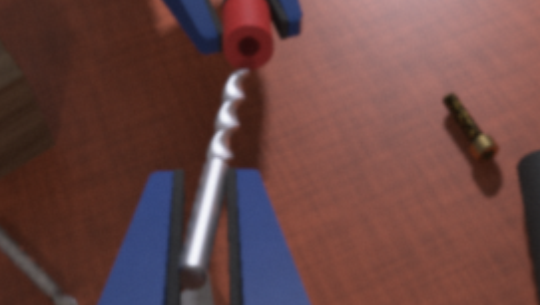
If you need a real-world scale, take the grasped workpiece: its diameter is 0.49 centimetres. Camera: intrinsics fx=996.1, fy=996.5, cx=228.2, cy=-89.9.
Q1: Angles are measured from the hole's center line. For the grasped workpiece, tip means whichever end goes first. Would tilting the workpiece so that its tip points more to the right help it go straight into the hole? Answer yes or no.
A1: no
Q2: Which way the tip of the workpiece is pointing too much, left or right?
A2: It points too much to the right.
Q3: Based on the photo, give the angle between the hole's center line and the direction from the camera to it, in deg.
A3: 27
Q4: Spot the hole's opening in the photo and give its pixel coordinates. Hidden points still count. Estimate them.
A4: [248, 47]
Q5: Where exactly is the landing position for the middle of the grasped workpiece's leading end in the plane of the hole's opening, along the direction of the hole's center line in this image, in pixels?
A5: [237, 55]
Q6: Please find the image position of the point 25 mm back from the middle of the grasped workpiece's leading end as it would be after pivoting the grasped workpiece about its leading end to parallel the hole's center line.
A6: [243, 136]
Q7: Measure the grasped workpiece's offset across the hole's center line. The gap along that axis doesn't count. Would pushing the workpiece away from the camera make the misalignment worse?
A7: Yes
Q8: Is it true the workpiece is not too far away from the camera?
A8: No
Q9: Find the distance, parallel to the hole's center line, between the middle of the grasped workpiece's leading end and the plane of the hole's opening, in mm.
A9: 10 mm
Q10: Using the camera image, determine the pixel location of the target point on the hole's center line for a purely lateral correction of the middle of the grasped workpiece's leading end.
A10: [250, 68]
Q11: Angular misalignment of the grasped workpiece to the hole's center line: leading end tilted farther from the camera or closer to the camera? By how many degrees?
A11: 3 degrees farther
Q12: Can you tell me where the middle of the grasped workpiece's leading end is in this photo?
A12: [238, 75]
